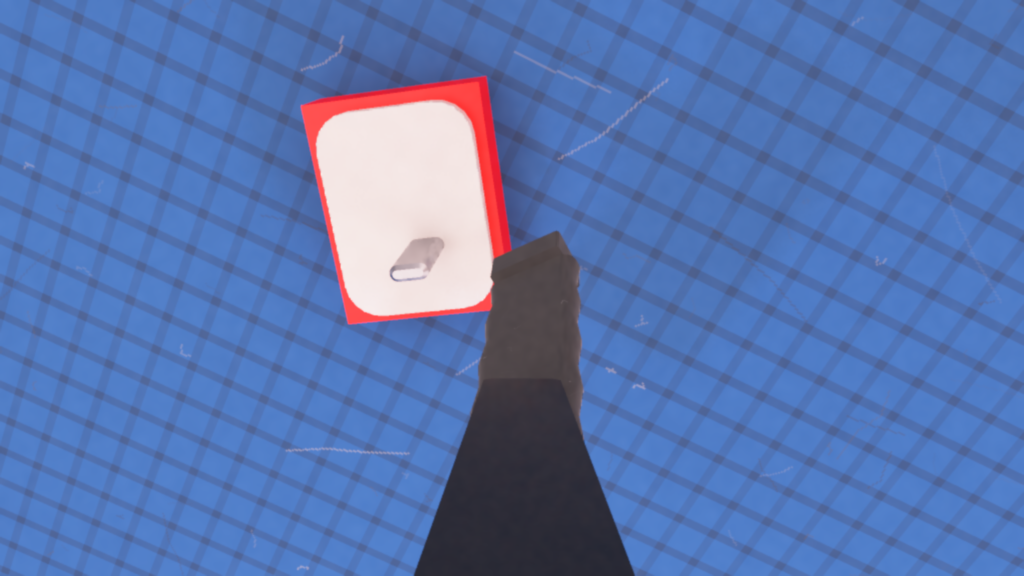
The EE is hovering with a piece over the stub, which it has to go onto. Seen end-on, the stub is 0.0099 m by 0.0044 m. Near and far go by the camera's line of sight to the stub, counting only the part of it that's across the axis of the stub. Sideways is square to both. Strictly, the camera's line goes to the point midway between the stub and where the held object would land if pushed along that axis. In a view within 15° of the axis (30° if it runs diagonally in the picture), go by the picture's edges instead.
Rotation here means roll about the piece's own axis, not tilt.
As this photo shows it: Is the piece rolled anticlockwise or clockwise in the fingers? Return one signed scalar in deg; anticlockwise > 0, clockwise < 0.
27
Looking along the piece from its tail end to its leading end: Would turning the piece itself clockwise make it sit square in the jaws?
Yes
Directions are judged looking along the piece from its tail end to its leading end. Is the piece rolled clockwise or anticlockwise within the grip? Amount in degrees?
Anticlockwise, 27 deg
